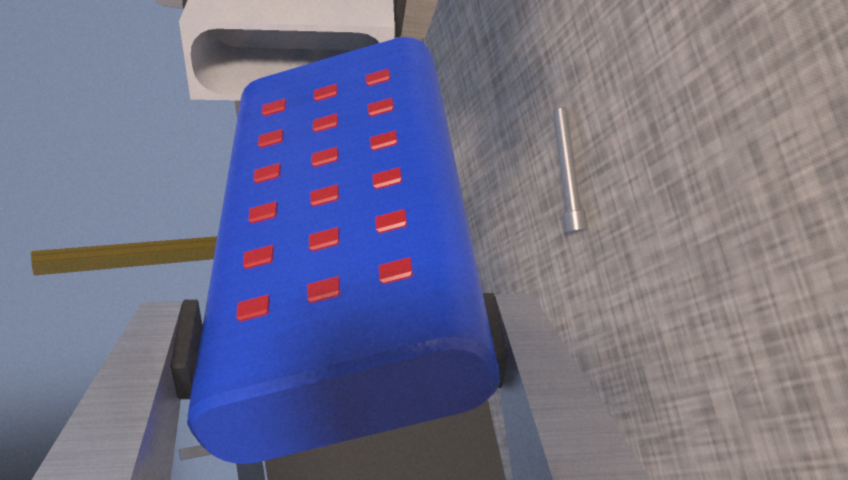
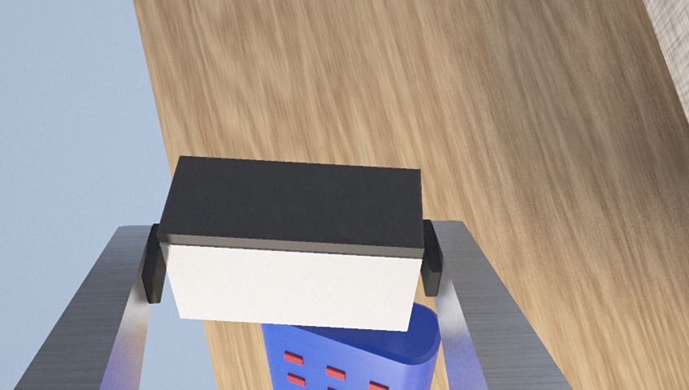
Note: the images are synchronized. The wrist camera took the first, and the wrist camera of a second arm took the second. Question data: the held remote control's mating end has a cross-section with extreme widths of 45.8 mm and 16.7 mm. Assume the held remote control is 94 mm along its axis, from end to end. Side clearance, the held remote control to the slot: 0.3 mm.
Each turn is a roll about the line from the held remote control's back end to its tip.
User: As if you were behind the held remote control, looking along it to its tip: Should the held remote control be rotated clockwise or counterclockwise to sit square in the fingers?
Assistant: clockwise
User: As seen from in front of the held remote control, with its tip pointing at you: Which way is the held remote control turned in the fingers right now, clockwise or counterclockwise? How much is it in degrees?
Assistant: 18° clockwise
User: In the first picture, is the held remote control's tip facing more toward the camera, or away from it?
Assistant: away
